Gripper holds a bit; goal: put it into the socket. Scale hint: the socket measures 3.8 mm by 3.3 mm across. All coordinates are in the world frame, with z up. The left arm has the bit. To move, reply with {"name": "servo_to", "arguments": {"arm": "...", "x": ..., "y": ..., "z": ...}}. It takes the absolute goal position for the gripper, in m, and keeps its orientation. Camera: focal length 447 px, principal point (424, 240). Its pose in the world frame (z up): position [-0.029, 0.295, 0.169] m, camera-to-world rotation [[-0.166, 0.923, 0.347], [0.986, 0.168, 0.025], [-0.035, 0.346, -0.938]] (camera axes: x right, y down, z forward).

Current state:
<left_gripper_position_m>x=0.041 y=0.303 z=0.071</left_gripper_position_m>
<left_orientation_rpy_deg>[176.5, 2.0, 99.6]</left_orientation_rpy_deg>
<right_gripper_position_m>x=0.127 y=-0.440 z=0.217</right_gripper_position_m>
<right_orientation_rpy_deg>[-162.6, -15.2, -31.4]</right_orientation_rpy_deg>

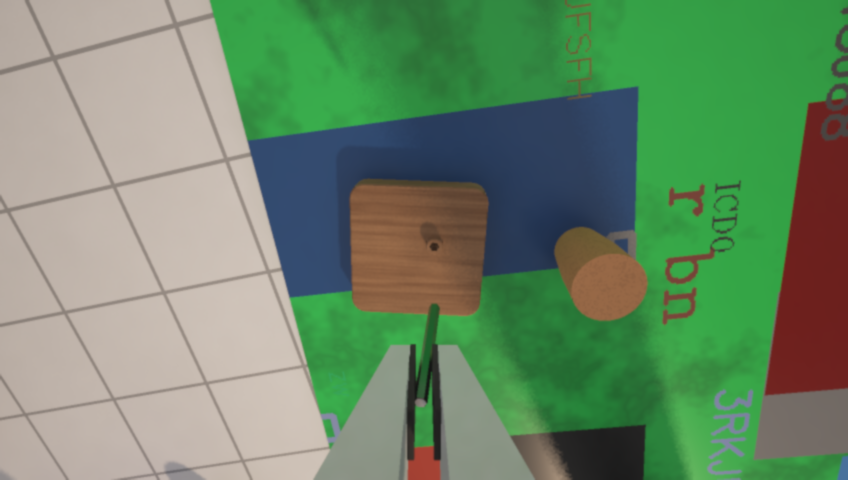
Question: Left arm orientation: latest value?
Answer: [176.5, 2.0, 99.6]
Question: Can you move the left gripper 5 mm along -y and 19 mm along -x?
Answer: {"name": "servo_to", "arguments": {"arm": "left", "x": 0.022, "y": 0.298, "z": 0.071}}
